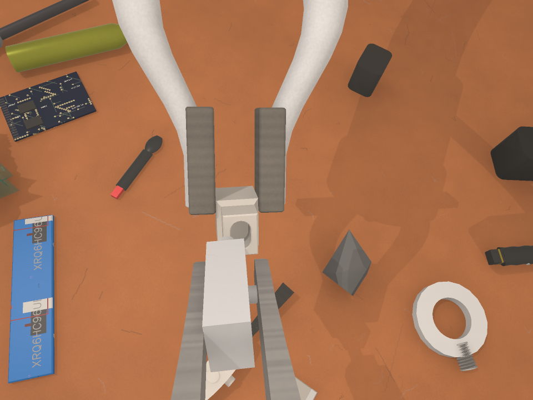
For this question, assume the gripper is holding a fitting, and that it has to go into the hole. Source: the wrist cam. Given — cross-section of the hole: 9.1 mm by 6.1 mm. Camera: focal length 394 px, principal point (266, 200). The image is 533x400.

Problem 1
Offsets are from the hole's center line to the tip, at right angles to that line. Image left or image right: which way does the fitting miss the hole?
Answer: Image left

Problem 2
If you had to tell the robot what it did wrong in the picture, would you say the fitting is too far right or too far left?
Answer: I'd say it's too far left.

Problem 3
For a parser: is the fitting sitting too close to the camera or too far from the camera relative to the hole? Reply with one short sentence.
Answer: It is too far from the camera.

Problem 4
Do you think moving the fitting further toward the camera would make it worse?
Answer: No

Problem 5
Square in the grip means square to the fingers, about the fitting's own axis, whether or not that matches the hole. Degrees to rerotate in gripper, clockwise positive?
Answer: +4°

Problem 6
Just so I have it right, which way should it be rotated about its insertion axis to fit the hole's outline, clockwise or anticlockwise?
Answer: Clockwise

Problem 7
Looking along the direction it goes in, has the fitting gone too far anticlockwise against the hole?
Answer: Yes

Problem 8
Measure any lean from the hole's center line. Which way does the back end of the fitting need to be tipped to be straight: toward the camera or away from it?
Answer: The back end needs to be tipped toward the camera.

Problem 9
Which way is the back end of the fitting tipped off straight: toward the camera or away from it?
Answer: The back end is tipped away from the camera.

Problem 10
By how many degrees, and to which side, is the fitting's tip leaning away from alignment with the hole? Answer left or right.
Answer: 5 degrees, right

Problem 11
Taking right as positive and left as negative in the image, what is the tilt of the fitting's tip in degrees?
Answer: 5°

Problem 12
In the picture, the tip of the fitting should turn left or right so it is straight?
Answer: left
